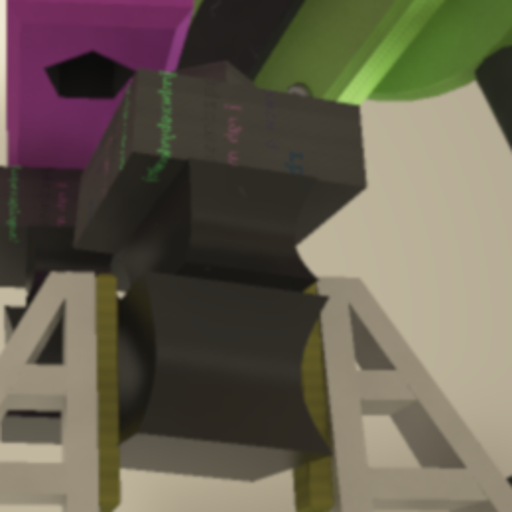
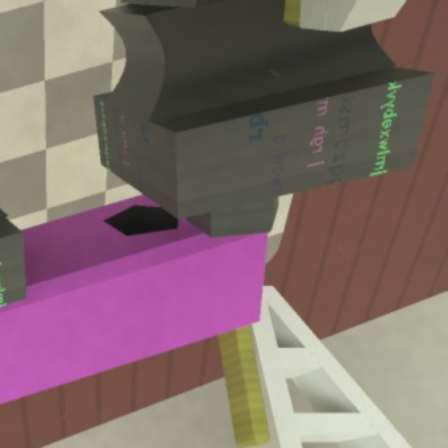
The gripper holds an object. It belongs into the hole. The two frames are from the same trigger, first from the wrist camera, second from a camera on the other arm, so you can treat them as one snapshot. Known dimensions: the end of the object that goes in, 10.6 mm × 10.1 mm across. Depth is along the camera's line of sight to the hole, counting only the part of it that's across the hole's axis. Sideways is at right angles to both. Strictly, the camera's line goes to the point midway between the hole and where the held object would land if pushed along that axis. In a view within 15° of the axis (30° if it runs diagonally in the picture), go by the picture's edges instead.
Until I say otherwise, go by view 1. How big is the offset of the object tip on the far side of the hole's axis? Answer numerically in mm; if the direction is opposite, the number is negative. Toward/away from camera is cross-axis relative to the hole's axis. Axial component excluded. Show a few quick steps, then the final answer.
View 1: tip at (208, 86), hole at (89, 78)
View 2: tip at (233, 221), hole at (143, 219)
Let g be the gap along the axis, d the offset away from view 1's camera, and s the offset to the right in view 1
s ≈ 13.7 mm
In view 1 it looks 0.9 mm out along the axis: 0.85 g + 0.53 d - 0.04 s = 0.9
In view 2 it looks -1.0 mm out along the axis: 0.91 g - 0.26 d - 0.32 s = -1.0
Solving: g = 3.1 mm, d = -2.2 mm
Answer: -2.2

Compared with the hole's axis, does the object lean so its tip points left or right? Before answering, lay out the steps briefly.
Tip at (208, 86)
30 mm back along its center line: (203, 339)
If it were straight, that would be at (215, 340)
The difference has a component of 11.7 px left
At about 9.77 px/mm, that's 11.7 / 9.77 = 1.2 mm
Its back end leans asin(1.2 / 30) = 2° that way, so its tip points right
Answer: Right

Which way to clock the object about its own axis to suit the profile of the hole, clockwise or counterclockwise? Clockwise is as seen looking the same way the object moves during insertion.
Counterclockwise

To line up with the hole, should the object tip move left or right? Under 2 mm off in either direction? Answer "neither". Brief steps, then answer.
Tip at (208, 86), hole at (89, 78)
Gap along the axis ≈ 3.1 mm
Pushed straight in, it lands at (208, 62)
Its miss has a component of 119.1 px right
Scale that way ≈ 8.69 px/mm
Offset = 119.1 / 8.69 = 13.7 mm
Answer: Left

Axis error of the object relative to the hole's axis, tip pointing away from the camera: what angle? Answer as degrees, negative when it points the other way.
0

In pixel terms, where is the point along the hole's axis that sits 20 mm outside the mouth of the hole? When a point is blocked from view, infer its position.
(86, 234)

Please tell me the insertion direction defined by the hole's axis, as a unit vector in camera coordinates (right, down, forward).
[0.03, -0.96, 0.29]

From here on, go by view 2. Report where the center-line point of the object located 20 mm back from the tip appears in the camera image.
(238, 54)

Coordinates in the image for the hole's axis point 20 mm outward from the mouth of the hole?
(142, 77)

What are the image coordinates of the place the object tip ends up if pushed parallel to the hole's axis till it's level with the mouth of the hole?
(231, 244)

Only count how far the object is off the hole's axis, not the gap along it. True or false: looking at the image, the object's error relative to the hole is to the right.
True

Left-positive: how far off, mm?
-10.9 mm
